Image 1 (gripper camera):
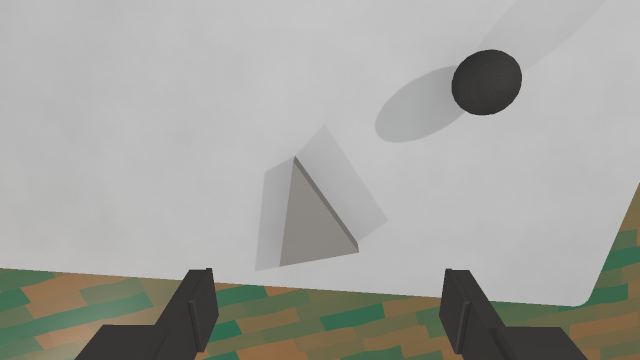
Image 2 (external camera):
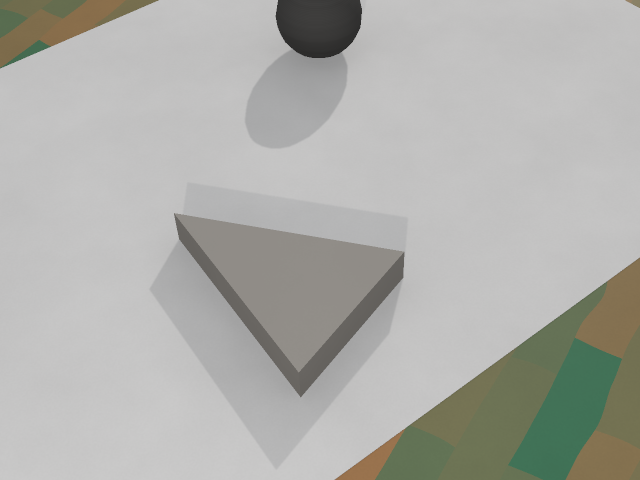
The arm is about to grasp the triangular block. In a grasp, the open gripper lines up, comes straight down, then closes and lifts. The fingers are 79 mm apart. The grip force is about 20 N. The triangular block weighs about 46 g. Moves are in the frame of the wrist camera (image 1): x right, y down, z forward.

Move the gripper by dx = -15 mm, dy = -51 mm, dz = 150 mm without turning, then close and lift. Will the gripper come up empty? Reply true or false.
false

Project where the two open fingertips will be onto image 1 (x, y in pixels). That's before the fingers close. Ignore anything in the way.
[254, 165] and [354, 164]

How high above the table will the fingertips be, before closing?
9 mm

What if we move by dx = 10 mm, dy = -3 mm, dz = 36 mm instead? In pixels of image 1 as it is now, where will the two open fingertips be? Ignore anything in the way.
[262, 258] and [435, 258]

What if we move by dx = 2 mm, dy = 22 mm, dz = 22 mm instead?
[237, 327] and [427, 328]

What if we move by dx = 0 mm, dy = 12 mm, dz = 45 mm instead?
[244, 286] and [408, 286]

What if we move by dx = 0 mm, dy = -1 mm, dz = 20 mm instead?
[230, 272] and [424, 273]
